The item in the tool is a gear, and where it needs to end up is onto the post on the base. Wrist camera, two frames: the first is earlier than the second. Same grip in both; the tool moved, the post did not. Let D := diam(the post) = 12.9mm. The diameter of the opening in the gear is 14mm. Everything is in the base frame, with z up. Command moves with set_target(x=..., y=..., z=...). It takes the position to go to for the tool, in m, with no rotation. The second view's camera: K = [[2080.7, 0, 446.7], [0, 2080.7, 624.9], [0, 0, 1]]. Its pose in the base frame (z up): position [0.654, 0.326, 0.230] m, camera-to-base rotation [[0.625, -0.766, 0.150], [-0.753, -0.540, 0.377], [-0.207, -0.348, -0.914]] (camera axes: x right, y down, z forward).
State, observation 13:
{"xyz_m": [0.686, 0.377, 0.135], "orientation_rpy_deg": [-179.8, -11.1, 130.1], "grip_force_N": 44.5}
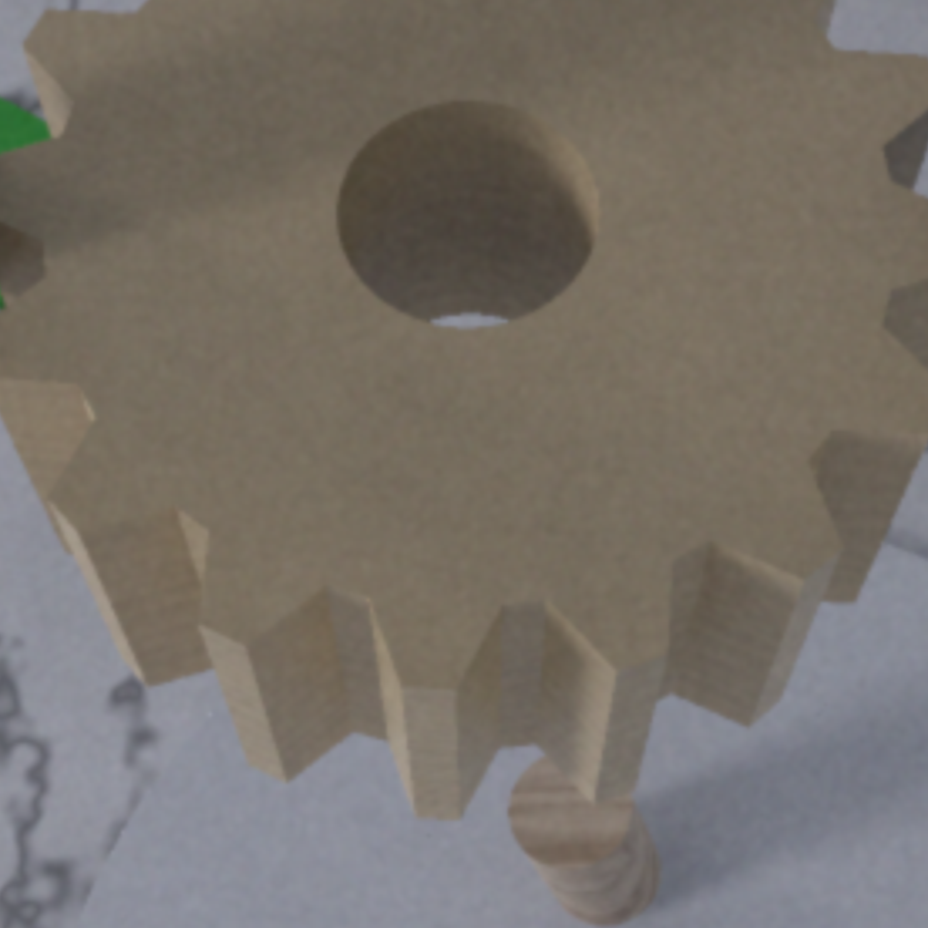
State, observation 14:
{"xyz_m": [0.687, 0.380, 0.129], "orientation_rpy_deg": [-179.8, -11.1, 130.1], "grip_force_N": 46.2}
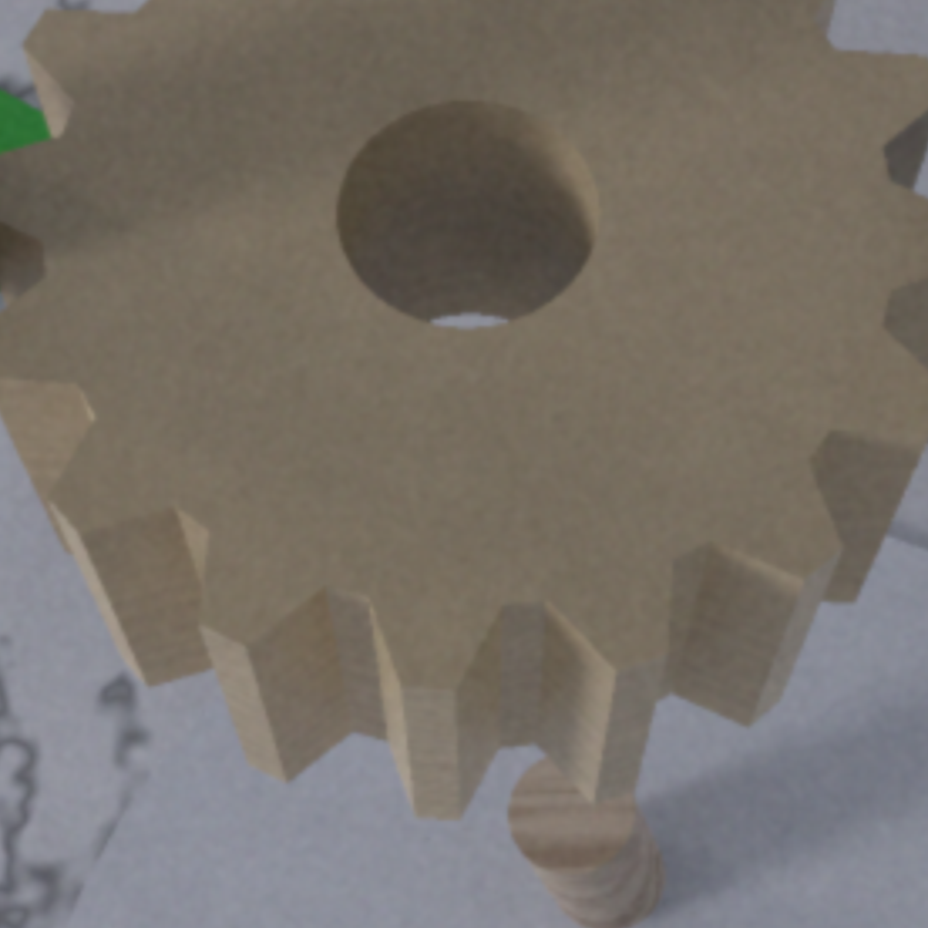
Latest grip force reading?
46.2 N
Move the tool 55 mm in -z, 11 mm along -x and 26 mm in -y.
set_target(x=0.676, y=0.354, z=0.074)
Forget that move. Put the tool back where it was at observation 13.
set_target(x=0.686, y=0.377, z=0.135)
